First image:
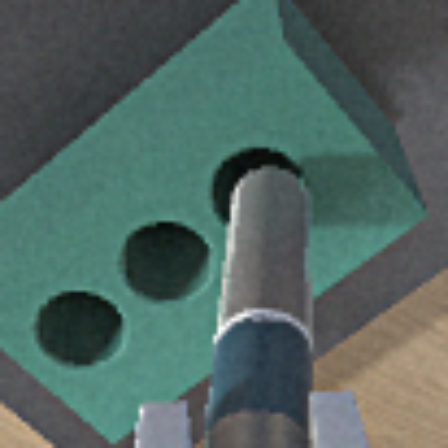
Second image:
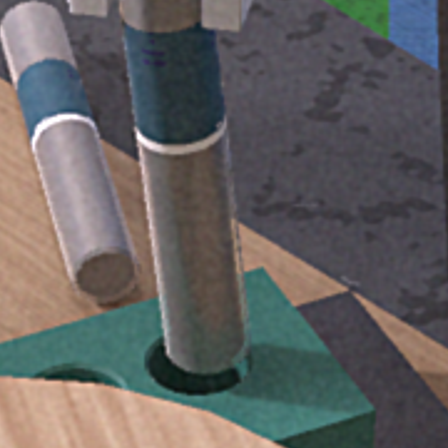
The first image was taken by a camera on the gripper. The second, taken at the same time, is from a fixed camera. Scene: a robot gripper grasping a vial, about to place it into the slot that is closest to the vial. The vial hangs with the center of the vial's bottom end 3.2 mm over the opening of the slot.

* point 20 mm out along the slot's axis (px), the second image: (196, 267)
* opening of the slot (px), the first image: (259, 192)
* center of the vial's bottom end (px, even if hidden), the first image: (271, 201)
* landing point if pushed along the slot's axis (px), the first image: (271, 193)
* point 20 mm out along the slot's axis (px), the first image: (264, 243)
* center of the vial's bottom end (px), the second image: (209, 349)
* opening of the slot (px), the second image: (198, 360)
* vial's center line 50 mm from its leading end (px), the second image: (179, 109)

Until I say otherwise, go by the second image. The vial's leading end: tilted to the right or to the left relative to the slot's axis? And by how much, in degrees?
right, 5 deg

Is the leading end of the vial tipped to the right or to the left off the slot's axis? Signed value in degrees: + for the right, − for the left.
5
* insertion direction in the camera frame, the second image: [0.03, 0.80, 0.60]
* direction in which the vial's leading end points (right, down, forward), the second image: [0.12, 0.78, 0.61]
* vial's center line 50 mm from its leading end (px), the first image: (262, 363)
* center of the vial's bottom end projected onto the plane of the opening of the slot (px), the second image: (209, 364)

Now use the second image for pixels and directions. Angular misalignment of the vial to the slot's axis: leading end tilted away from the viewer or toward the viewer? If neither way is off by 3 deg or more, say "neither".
neither

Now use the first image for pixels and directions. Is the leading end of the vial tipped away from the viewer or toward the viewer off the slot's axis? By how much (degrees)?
toward, 2 deg
